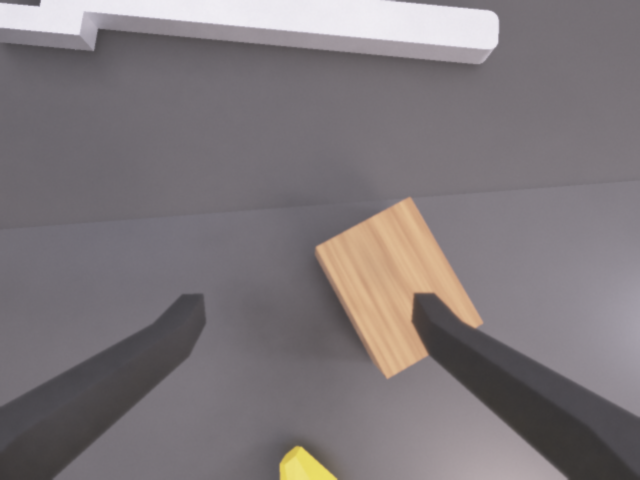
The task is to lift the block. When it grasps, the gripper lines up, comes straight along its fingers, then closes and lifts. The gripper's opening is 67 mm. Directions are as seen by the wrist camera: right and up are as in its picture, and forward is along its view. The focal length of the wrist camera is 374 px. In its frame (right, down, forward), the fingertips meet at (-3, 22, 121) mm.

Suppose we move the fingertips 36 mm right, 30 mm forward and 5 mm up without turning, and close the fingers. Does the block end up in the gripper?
Yes

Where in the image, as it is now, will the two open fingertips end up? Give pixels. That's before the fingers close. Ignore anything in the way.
(316, 283) and (481, 282)

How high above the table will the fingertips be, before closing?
14 mm

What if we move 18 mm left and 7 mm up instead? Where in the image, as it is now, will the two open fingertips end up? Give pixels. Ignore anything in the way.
(149, 287) and (358, 286)

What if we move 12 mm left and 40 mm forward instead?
(205, 291) and (360, 290)

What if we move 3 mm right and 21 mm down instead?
(215, 374) and (422, 372)
